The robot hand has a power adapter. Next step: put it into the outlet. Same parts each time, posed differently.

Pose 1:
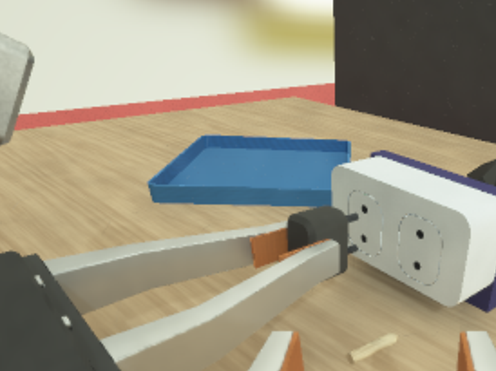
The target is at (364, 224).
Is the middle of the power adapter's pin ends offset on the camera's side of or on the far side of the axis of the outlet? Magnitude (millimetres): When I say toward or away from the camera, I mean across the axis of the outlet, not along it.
4.5 mm to the camera's side
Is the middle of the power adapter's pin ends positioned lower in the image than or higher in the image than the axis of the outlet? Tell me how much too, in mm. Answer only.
2.8 mm lower
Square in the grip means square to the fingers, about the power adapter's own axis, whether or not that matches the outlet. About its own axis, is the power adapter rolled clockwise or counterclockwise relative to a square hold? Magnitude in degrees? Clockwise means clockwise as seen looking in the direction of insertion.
3° counterclockwise
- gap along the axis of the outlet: 11.0 mm

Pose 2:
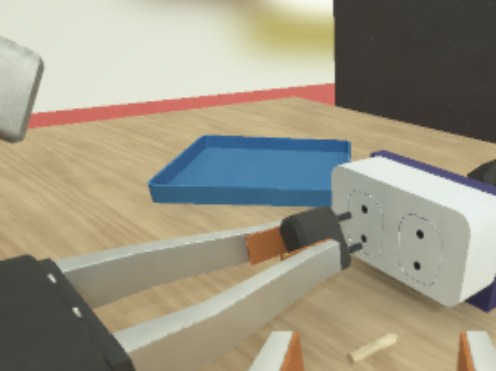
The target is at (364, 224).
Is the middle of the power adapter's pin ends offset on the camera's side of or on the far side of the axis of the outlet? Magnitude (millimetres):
1.8 mm to the far side
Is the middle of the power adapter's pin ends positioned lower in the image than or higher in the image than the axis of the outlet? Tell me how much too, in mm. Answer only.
1.6 mm lower
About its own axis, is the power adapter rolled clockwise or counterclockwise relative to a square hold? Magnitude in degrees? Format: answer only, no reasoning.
28° counterclockwise
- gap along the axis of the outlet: 6.3 mm

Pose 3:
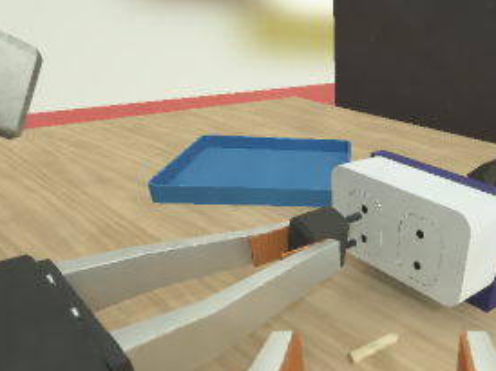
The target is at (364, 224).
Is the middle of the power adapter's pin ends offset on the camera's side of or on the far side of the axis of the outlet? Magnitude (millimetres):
1.3 mm to the camera's side
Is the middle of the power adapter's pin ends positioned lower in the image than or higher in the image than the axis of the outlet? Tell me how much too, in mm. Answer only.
1.2 mm lower
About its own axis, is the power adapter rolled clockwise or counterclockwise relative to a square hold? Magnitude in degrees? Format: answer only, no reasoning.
17° clockwise
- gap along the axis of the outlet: 7.1 mm

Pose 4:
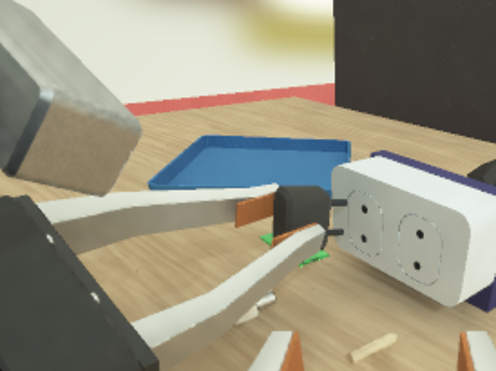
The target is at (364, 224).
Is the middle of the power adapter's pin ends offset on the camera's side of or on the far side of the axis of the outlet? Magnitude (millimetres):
13.7 mm to the far side
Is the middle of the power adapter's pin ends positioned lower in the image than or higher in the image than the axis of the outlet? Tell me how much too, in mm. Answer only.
7.6 mm higher
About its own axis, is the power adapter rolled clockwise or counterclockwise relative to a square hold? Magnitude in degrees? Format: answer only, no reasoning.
20° counterclockwise
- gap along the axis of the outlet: 2.0 mm

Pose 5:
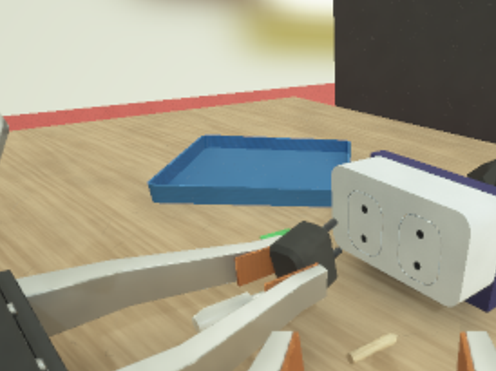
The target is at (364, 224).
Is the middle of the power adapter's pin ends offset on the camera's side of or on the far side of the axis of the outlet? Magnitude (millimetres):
2.6 mm to the camera's side
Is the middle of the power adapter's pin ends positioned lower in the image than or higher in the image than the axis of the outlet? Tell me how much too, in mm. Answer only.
1.0 mm lower
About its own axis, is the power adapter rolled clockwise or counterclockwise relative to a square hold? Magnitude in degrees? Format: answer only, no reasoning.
4° counterclockwise
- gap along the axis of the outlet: 22.8 mm

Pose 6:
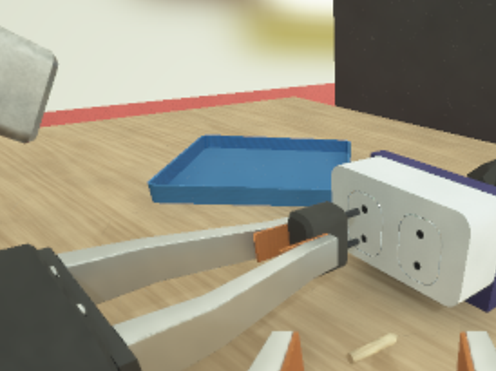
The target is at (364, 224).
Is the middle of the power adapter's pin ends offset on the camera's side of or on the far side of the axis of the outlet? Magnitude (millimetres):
0.0 mm
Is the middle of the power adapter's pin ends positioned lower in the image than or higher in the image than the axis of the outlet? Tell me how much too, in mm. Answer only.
0.0 mm
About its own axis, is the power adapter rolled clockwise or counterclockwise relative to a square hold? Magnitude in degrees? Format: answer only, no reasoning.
0°
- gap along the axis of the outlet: 4.9 mm

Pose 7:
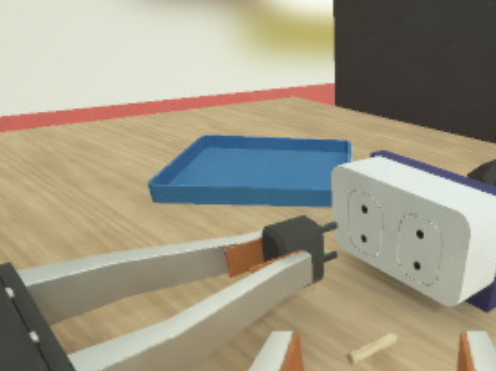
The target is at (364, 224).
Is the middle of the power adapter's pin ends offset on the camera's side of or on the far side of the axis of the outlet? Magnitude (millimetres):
4.6 mm to the far side
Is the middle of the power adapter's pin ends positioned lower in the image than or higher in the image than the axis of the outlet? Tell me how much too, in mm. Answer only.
3.0 mm lower
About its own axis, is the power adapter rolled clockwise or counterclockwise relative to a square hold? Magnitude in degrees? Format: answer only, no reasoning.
0°
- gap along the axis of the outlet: 19.7 mm

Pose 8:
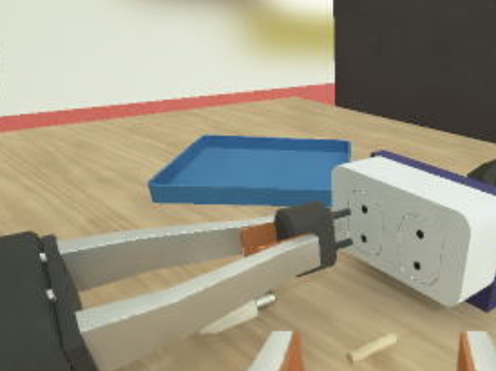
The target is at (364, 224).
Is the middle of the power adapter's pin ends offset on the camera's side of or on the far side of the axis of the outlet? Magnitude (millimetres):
2.9 mm to the far side
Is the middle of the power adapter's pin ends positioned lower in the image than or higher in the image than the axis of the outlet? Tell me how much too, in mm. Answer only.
1.3 mm higher
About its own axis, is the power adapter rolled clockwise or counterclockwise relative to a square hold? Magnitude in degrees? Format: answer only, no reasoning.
3° counterclockwise
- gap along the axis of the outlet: 8.1 mm
